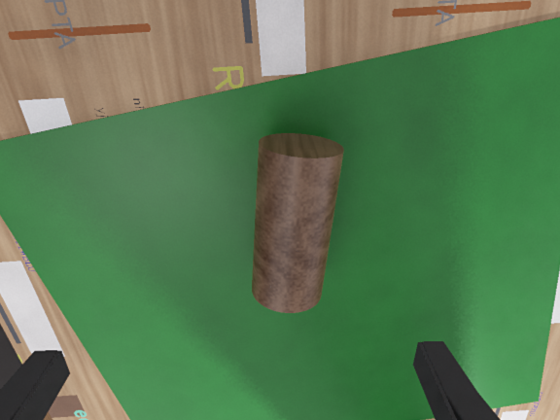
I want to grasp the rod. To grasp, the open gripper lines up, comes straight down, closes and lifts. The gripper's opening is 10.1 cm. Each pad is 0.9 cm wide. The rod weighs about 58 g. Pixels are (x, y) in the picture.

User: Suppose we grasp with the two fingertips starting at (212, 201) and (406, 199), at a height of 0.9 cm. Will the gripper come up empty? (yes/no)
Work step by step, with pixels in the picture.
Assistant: Way in: clear.
The fingers overlap it by 2.9 cm from their tips.
Width at the pads: 3.9 cm
Once gripped, the pads press on it about 5° from head-on.
Weight: about 58 g
Center of mass: (293, 224), 0.8 cm horizontally from the middle of where it's gripped
The pads can hold that.
Answer: no
